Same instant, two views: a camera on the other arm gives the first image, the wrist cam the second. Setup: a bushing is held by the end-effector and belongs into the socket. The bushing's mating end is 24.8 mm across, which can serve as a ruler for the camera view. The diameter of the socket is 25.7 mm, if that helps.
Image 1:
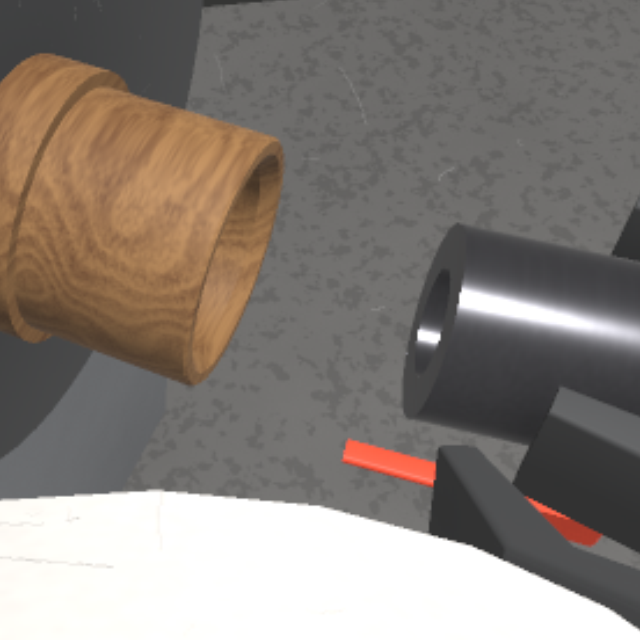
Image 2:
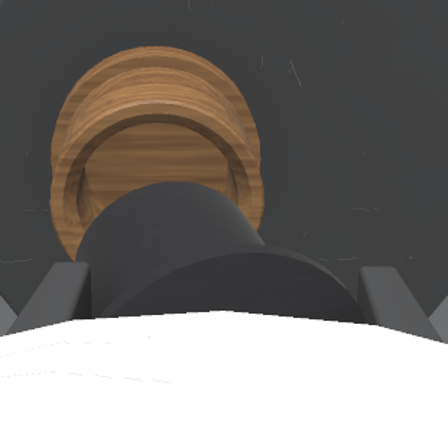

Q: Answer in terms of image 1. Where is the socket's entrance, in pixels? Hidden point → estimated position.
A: [237, 266]

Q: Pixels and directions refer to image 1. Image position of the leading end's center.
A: [431, 321]

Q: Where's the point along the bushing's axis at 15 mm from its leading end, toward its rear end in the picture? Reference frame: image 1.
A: [552, 348]

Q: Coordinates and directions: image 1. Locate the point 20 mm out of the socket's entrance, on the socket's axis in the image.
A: [385, 315]

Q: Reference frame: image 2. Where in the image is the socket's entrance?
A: [157, 205]

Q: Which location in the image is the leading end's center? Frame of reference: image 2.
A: [166, 267]

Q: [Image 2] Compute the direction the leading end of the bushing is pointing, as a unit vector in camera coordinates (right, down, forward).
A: [-0.27, -0.44, 0.86]

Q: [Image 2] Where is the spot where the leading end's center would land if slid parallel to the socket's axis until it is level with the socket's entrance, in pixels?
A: [163, 201]

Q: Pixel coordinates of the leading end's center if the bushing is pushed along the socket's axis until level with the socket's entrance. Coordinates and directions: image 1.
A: [240, 258]

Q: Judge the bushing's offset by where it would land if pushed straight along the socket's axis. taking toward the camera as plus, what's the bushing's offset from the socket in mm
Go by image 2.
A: +0.6 mm

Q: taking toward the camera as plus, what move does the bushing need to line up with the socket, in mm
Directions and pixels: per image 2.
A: -0.6 mm

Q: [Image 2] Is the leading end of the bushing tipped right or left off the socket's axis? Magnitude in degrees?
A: 12° left

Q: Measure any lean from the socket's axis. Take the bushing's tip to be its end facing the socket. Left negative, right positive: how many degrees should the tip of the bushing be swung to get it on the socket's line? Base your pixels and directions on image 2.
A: 12°

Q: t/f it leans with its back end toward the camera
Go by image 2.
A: false

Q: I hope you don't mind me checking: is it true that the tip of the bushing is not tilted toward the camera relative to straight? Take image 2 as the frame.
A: No
